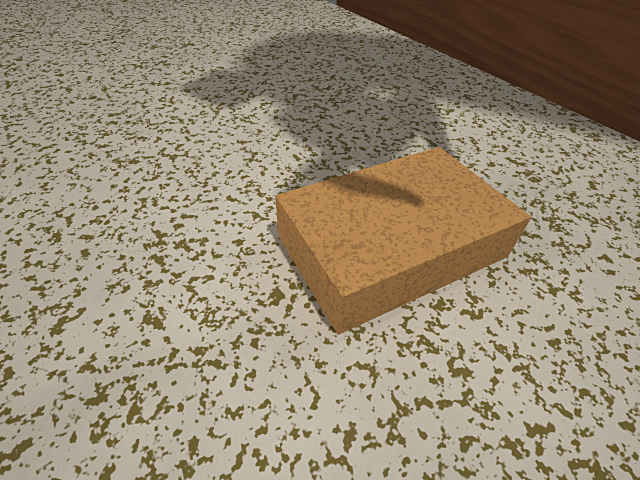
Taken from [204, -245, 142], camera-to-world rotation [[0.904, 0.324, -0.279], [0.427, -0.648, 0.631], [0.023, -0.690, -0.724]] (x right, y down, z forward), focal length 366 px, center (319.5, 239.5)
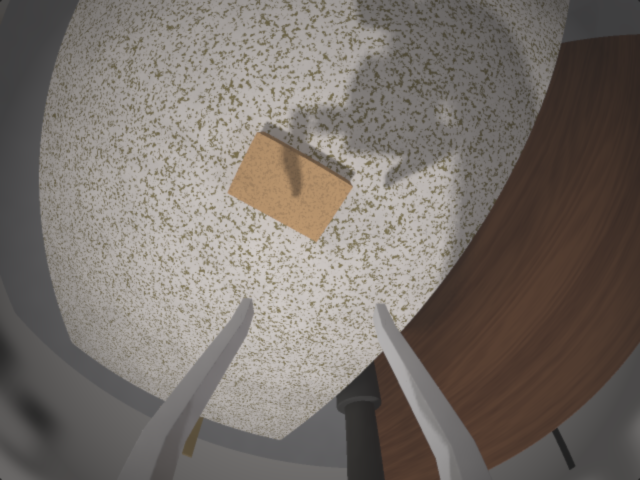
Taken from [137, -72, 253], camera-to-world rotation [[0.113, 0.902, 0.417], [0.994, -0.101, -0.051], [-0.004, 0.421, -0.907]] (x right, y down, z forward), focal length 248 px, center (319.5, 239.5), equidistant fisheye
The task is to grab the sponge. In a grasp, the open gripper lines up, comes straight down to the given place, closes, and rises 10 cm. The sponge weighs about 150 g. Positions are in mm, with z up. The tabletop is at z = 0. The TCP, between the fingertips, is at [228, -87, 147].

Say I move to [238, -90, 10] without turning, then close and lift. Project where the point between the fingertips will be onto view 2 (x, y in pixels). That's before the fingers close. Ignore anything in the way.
[315, 231]

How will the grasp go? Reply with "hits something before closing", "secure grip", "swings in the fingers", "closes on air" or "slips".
slips

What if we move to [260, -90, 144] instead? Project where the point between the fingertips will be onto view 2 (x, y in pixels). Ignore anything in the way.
[313, 343]

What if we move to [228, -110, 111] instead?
[281, 278]

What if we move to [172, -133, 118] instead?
[226, 207]

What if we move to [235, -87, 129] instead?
[314, 300]
